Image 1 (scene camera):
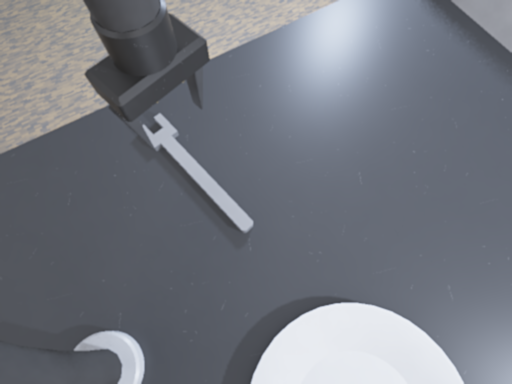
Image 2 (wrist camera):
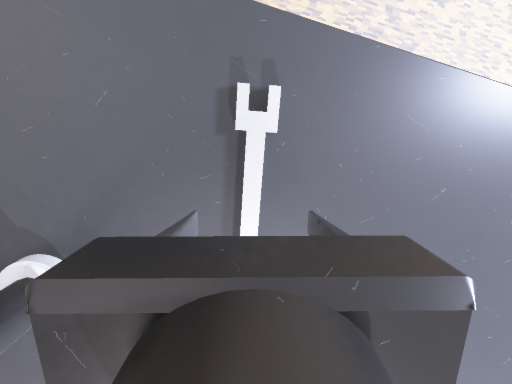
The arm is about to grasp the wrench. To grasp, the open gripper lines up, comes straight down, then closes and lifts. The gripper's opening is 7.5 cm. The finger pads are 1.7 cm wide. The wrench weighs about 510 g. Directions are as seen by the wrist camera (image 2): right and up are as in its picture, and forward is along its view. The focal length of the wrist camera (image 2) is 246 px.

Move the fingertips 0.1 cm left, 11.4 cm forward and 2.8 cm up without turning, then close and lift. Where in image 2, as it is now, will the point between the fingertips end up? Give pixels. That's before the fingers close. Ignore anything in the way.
(253, 185)

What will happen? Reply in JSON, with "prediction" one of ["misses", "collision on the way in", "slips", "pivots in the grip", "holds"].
{"prediction": "holds"}
